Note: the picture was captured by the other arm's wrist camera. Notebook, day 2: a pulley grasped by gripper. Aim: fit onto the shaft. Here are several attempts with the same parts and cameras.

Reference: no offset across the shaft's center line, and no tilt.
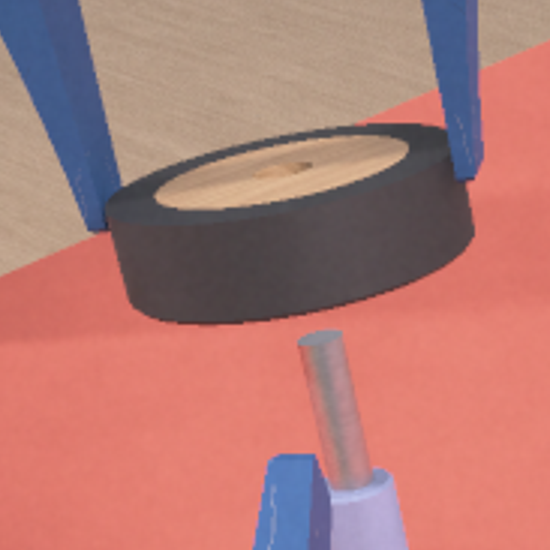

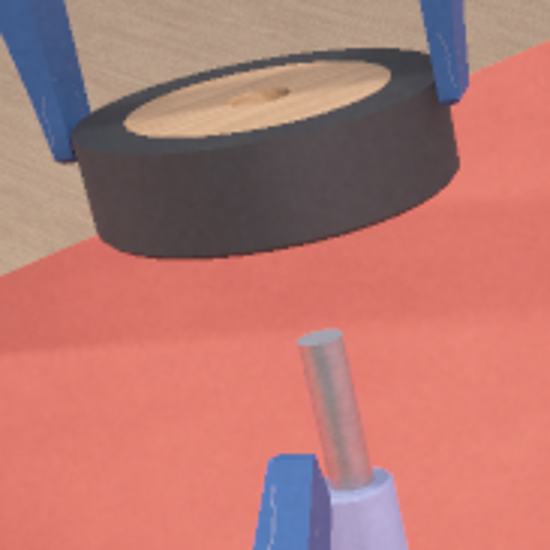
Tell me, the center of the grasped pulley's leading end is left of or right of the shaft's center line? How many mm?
1 mm left

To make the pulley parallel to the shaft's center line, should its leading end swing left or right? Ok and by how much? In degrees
0°

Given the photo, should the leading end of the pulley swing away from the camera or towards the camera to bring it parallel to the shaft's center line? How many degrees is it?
2° towards
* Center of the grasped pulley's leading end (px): (280, 197)
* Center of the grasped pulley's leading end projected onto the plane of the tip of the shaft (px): (315, 352)

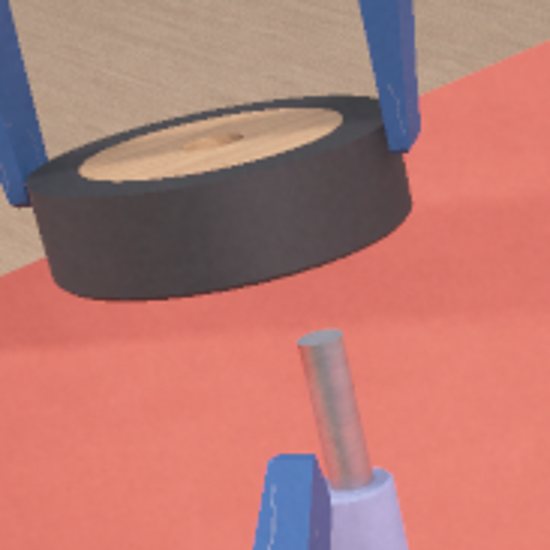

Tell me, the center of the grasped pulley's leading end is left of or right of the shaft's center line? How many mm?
9 mm left

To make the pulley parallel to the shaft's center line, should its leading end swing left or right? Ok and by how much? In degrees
0°

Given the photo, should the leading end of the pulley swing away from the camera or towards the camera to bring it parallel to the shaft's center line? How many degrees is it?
0°
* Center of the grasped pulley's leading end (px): (235, 241)
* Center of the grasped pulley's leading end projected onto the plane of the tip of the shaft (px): (263, 361)

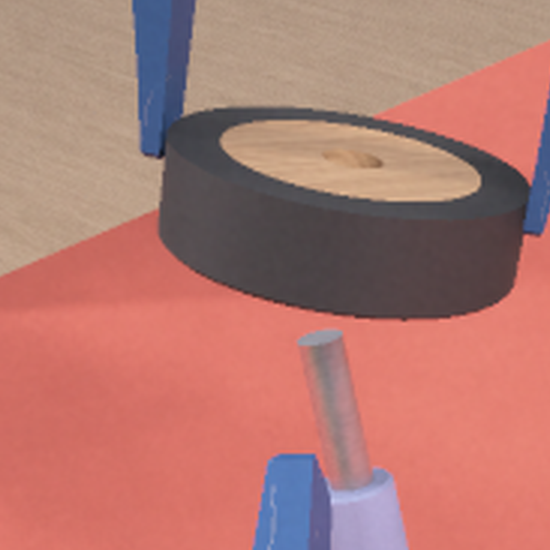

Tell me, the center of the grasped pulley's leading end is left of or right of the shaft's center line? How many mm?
5 mm right

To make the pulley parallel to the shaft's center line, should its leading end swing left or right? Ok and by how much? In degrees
19° right

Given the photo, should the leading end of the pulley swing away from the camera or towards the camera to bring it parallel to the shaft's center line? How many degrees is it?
5° towards
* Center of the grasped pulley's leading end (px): (338, 255)
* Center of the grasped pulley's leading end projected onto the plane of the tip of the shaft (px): (356, 340)
